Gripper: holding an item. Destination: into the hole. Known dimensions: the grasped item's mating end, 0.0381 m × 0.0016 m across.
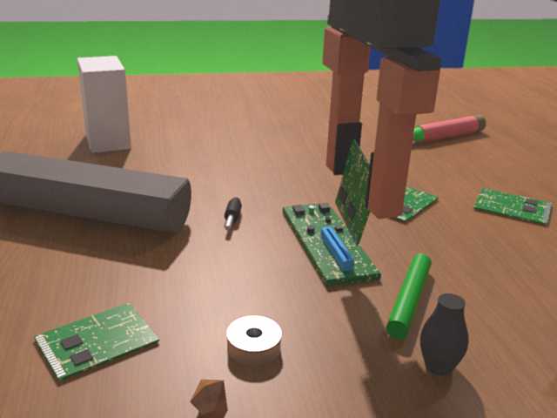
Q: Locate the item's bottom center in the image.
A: (346, 223)

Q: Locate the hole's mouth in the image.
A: (337, 243)

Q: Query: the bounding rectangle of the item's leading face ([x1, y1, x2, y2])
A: [334, 202, 358, 246]

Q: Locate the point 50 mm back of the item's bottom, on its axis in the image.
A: (364, 164)

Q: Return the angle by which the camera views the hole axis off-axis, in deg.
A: 59.8°

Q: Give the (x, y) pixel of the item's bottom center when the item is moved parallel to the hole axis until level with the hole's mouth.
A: (344, 242)

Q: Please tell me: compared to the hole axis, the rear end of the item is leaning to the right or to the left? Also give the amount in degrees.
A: Right, 8.4°

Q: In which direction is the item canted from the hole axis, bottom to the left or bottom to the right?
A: Left

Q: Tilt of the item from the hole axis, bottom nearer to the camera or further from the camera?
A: Further

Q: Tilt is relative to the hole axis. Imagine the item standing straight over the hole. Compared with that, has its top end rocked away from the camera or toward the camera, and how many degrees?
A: Toward the camera, 16.6 degrees.

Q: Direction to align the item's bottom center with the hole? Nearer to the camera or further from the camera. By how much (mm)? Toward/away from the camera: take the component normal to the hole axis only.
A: Nearer, 1.7 mm

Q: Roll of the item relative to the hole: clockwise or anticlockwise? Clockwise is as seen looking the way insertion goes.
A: Anticlockwise

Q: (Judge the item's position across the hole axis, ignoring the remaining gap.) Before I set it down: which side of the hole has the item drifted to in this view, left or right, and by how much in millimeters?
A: Right, 4.6 millimeters
